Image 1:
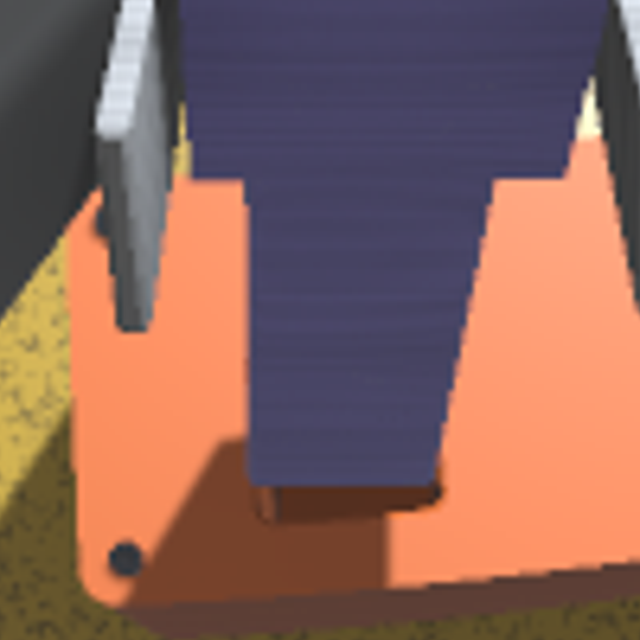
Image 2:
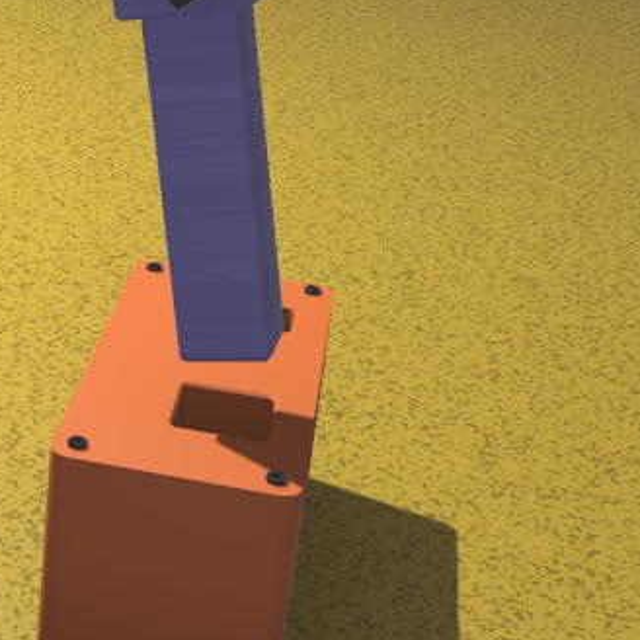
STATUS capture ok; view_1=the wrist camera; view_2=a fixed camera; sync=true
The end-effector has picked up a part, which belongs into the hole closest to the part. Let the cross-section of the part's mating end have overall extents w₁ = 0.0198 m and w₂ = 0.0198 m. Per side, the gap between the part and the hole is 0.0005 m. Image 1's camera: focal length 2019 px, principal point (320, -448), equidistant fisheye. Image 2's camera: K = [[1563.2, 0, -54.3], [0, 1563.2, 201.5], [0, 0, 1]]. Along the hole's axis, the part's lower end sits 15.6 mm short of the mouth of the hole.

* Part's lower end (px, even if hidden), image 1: (339, 408)
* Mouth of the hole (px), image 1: (343, 429)
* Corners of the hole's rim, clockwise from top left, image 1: (248, 351), (425, 335), (442, 507), (260, 522)
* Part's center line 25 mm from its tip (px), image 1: (348, 311)
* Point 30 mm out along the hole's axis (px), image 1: (334, 380)
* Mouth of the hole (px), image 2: (224, 410)
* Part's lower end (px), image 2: (233, 347)
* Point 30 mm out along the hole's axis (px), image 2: (238, 287)
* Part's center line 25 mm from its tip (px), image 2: (221, 237)
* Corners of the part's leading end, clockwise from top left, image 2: (201, 334), (279, 333), (266, 361), (185, 362)
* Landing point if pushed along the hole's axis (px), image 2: (225, 411)
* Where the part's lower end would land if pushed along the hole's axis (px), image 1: (344, 432)
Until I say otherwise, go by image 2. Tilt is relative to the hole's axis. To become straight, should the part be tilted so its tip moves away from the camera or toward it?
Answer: It should be tilted so its tip moves away from the camera.
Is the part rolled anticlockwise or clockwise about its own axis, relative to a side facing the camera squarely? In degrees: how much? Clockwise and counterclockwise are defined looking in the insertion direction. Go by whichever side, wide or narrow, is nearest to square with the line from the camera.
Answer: 12.6° clockwise
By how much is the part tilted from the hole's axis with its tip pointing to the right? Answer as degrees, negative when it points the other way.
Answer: +11.6
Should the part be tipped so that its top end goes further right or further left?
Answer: right
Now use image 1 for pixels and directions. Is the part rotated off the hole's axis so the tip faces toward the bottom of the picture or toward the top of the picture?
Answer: Down
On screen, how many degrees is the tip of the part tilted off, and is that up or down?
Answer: 12.4°, down
